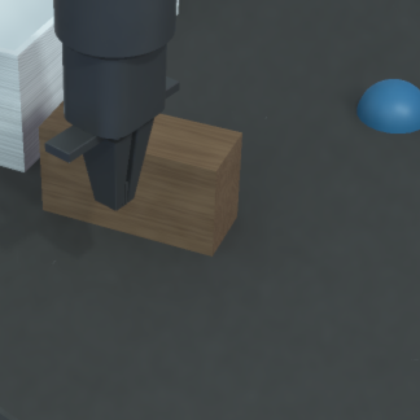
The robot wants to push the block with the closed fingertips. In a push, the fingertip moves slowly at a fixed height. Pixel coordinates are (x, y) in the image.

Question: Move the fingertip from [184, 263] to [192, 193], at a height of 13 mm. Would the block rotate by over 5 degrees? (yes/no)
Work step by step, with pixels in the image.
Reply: In the image, it goes mostly up.
The center of mass is at [139, 172]. Projected to the push's height, it's at [139, 196].
The push's line passes right of the center of mass.
Pushing up, right of the center of mass, turns it counterclockwise.
Answer: yes
